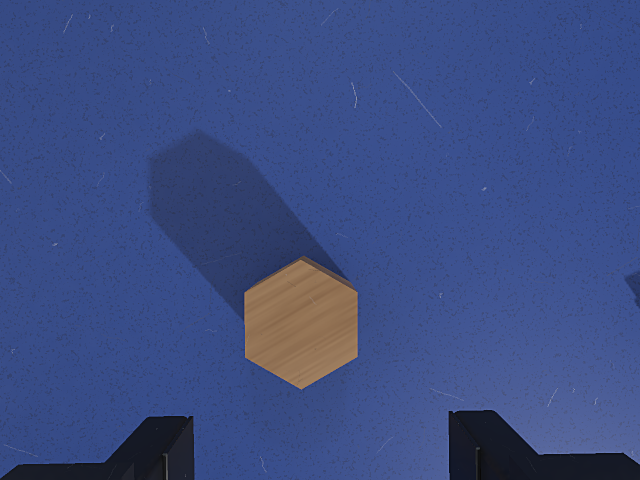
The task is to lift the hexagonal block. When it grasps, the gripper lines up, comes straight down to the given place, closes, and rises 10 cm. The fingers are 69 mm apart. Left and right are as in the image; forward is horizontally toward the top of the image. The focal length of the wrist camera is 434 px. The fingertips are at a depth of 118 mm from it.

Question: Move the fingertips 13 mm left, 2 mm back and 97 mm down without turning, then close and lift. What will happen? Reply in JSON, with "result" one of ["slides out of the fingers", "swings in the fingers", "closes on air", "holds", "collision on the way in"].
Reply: {"result": "holds"}
